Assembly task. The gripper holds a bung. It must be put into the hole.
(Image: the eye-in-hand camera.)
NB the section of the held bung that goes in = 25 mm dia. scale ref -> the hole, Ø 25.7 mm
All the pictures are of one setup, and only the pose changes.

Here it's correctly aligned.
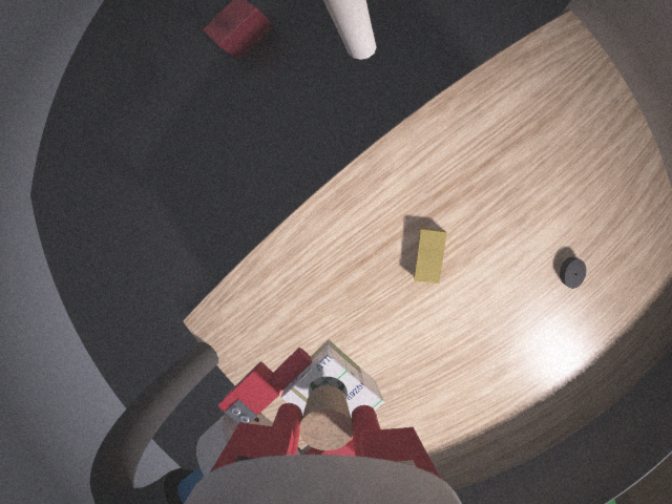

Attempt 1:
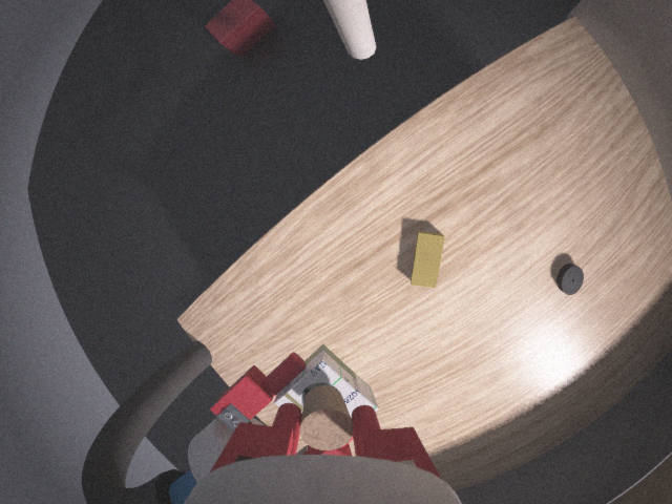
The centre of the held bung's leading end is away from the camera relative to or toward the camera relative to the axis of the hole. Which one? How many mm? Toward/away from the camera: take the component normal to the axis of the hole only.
2.6 mm toward

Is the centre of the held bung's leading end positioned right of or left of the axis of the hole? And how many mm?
1.8 mm right

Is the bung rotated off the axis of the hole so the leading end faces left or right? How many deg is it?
3 degrees left
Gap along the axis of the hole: 6.8 mm

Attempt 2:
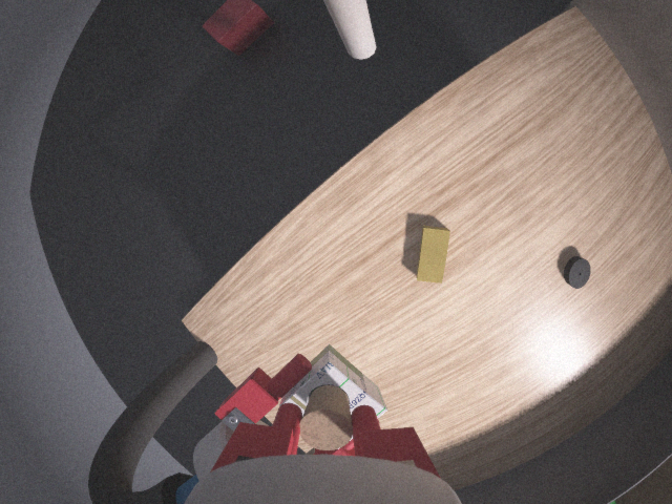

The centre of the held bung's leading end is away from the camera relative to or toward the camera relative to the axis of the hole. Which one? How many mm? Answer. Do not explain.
1.8 mm toward

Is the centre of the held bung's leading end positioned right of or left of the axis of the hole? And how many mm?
0.6 mm right

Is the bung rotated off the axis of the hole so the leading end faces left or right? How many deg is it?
3 degrees right
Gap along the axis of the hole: 2.0 mm

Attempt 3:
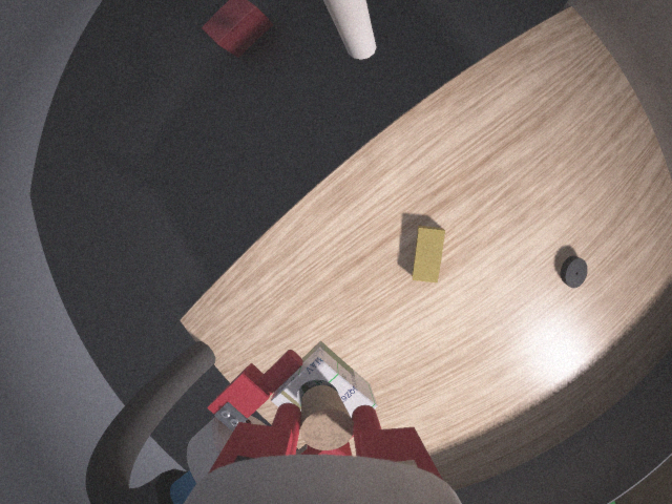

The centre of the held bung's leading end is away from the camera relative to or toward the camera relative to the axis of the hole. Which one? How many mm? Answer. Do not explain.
0.2 mm away

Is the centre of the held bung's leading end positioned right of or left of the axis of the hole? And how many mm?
1.9 mm right

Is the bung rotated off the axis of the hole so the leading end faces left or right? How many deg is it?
8 degrees left
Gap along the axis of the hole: 4.7 mm

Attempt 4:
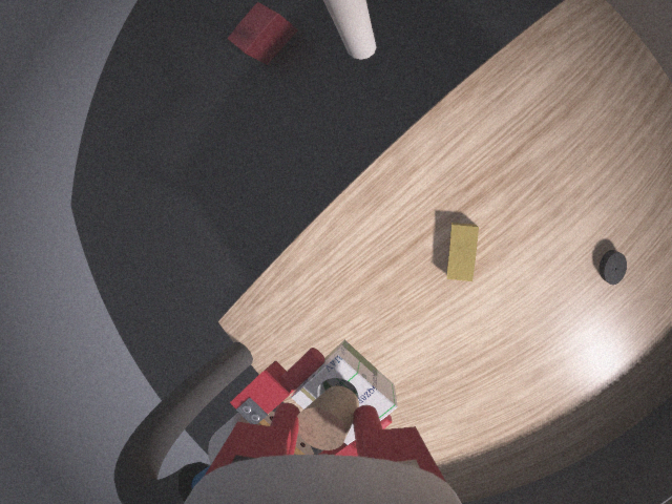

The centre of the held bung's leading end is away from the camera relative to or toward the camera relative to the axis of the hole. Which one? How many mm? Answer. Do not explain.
1.1 mm away

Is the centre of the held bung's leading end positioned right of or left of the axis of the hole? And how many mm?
2.9 mm right

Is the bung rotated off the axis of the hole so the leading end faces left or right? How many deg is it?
11 degrees right
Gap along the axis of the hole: 5.0 mm

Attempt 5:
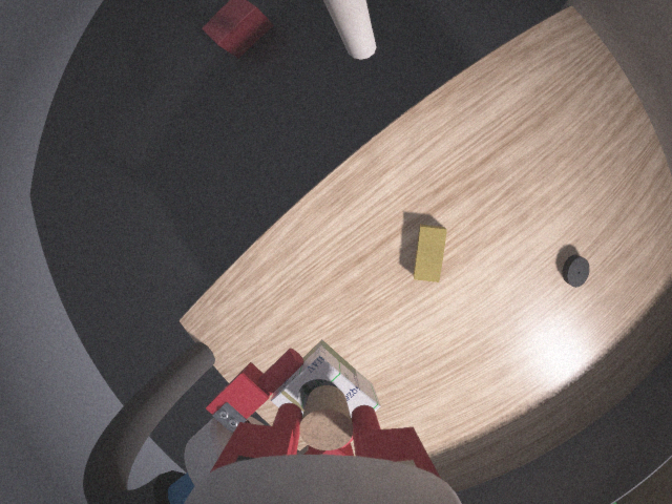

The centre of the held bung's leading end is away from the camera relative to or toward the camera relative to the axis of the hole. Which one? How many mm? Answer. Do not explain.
2.5 mm away

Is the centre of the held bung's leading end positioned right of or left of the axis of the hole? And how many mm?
4.5 mm right

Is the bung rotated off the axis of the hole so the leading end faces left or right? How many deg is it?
0 degrees
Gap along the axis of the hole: 0.1 mm

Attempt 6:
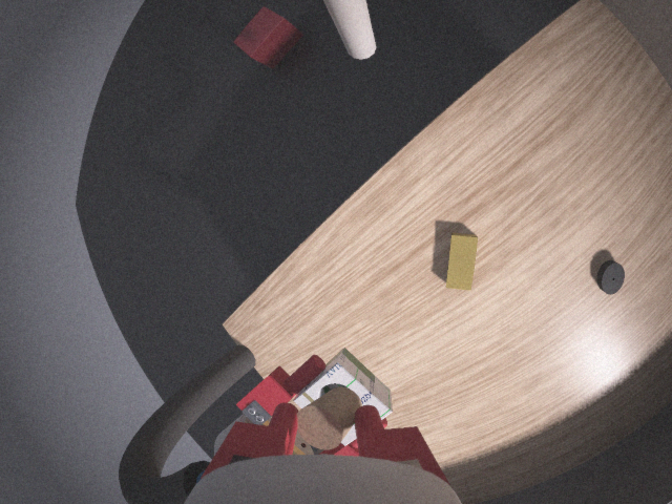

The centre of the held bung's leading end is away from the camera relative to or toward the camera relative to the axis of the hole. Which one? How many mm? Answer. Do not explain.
7.8 mm toward

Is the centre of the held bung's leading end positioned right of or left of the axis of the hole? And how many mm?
5.2 mm right

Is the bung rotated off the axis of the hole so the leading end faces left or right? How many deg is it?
16 degrees right
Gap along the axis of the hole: 15.8 mm

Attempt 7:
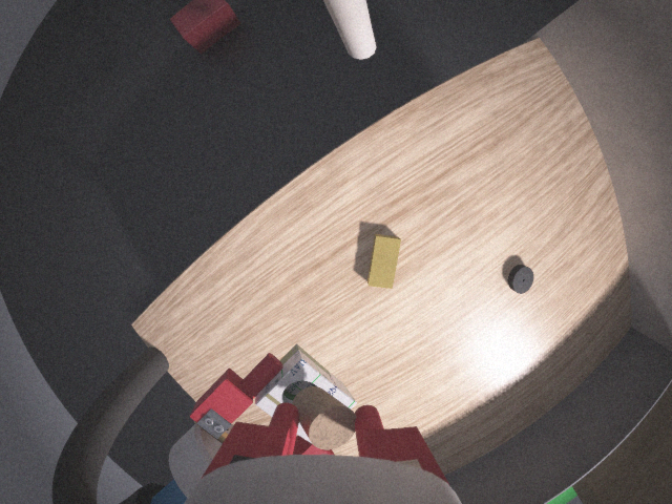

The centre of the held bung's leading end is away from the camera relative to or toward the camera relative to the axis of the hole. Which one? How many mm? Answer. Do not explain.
1.6 mm toward

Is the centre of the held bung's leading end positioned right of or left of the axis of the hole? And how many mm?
4.4 mm right

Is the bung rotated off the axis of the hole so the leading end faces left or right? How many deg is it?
12 degrees left
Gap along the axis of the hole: 12.4 mm
